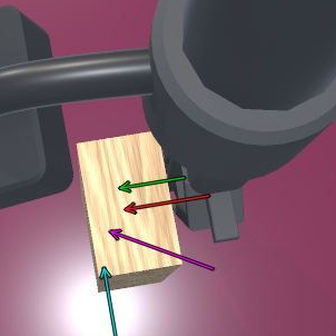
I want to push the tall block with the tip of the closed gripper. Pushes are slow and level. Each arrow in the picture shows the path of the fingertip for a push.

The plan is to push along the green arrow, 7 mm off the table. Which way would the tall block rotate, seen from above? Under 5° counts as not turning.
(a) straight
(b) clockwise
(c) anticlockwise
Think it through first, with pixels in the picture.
The push goes from [184, 177] to [120, 188].
In the picture, it goes mostly left.
The center of mass is at [124, 221]. Projected to the push's height, it's at [121, 233].
The push's line passes above the center of mass.
Pushing left, above the center of mass, turns it counterclockwise.
Answer: c
